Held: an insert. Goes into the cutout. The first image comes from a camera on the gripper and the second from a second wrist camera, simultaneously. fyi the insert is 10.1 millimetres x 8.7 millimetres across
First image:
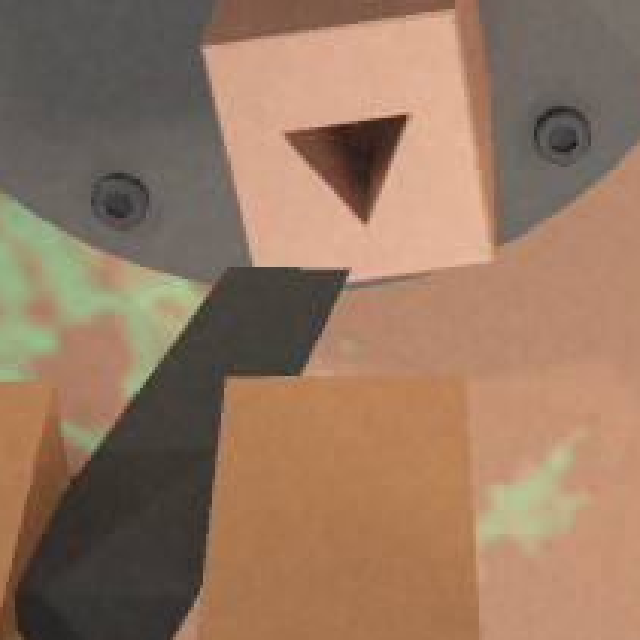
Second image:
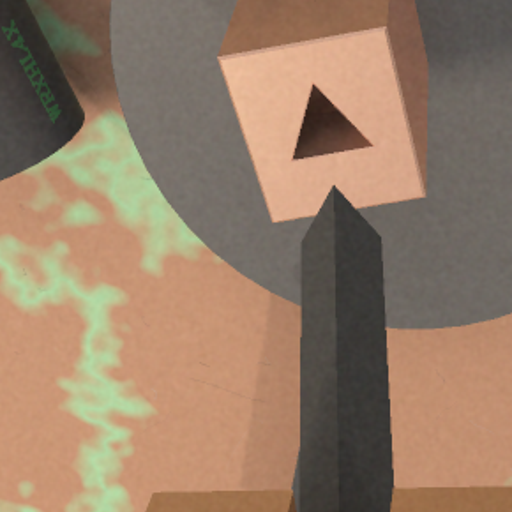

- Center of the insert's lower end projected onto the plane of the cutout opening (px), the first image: (313, 169)
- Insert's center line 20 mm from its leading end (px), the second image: (341, 339)
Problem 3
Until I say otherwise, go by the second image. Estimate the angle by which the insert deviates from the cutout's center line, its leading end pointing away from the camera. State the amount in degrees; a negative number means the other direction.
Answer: -11
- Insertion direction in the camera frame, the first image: [0.01, -0.48, 0.88]
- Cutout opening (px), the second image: (326, 131)
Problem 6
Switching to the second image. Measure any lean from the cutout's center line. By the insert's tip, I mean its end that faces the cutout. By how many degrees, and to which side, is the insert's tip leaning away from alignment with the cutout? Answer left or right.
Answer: 6 degrees, left
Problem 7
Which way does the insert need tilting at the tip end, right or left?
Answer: Right
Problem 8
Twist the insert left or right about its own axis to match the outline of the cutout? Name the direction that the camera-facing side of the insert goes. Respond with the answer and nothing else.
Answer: Left
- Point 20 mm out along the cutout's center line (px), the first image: (340, 248)
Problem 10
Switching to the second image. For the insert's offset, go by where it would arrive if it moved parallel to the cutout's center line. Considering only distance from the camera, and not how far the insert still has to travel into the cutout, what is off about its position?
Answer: It is too close to the camera
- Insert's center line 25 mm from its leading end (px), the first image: (242, 388)
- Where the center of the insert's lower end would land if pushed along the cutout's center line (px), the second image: (351, 123)
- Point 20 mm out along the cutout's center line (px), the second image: (315, 198)
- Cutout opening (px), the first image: (352, 159)
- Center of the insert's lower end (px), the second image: (338, 221)
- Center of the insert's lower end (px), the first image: (290, 302)
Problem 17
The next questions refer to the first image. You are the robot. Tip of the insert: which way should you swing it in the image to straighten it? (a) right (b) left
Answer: b
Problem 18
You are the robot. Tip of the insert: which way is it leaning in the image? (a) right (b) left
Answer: a
